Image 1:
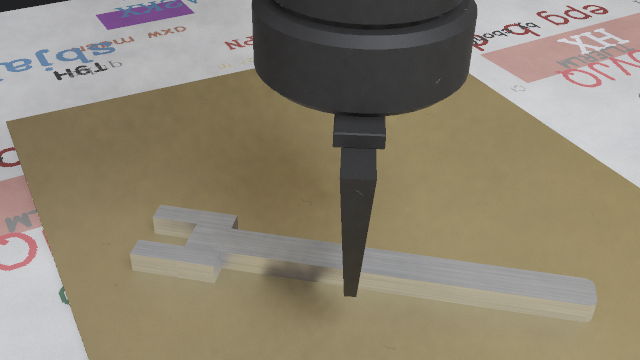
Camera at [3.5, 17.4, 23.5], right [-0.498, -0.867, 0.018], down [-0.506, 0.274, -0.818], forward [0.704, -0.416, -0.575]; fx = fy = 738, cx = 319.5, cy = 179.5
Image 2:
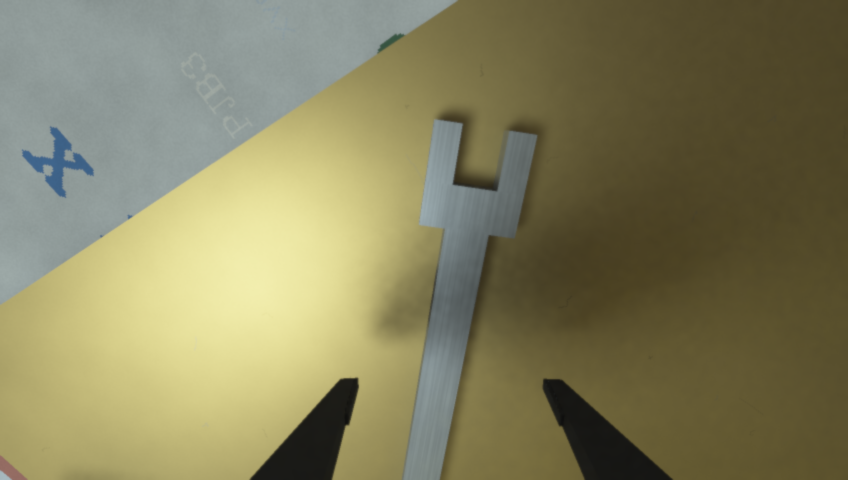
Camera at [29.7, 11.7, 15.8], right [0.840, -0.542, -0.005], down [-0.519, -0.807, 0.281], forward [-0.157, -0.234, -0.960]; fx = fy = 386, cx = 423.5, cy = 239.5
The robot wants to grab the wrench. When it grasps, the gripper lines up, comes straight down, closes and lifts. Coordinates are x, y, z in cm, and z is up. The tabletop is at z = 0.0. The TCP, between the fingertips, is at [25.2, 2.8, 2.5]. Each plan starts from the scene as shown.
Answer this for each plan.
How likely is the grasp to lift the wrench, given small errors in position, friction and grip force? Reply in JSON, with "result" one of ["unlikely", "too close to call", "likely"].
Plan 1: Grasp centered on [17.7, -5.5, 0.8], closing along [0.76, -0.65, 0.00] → {"result": "unlikely"}
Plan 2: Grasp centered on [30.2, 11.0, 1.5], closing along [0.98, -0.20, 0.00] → {"result": "unlikely"}
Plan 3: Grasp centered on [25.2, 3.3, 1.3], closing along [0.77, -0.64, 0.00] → {"result": "unlikely"}
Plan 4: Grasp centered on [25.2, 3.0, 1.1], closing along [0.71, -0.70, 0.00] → {"result": "too close to call"}
